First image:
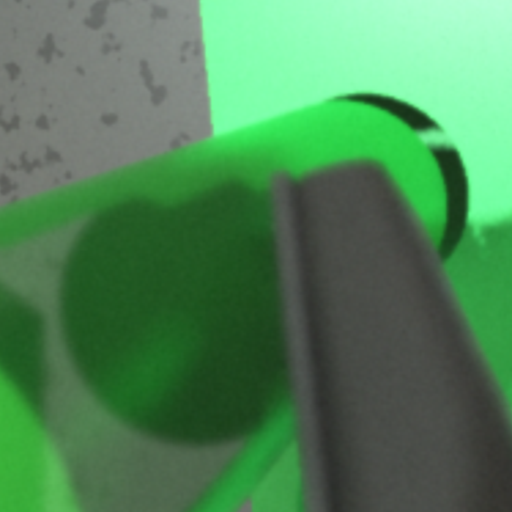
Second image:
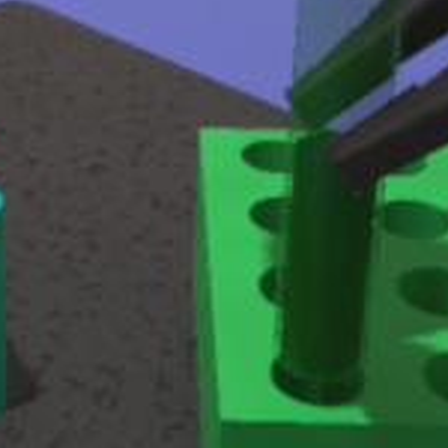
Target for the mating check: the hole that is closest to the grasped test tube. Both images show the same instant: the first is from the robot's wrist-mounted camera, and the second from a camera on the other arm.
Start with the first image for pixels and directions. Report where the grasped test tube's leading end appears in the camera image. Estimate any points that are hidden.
(342, 202)
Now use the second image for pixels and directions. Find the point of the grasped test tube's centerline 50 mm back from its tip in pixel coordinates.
(336, 161)
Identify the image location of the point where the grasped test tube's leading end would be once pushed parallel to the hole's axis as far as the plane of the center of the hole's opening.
(317, 378)
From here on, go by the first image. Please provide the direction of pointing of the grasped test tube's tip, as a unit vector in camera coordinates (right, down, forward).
[0.40, -0.09, 0.91]
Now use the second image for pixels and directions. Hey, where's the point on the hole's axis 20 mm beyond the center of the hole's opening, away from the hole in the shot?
(323, 302)
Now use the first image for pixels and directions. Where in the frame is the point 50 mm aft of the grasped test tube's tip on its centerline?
(194, 305)
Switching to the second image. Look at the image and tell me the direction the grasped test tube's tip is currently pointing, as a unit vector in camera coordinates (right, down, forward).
[-0.02, 0.94, 0.35]
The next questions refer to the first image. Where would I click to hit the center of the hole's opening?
(364, 194)
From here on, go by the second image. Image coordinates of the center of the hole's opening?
(317, 375)
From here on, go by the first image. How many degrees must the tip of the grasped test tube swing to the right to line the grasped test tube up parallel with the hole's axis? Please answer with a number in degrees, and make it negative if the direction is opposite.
0
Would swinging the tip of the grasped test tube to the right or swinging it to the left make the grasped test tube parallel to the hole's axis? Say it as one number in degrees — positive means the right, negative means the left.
0
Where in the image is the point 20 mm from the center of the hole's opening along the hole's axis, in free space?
(322, 223)
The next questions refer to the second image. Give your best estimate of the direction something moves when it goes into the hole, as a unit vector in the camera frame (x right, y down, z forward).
[-0.02, 0.94, 0.35]
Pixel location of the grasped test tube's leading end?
(319, 356)
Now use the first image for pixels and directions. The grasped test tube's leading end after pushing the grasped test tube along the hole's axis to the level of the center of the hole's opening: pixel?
(354, 194)
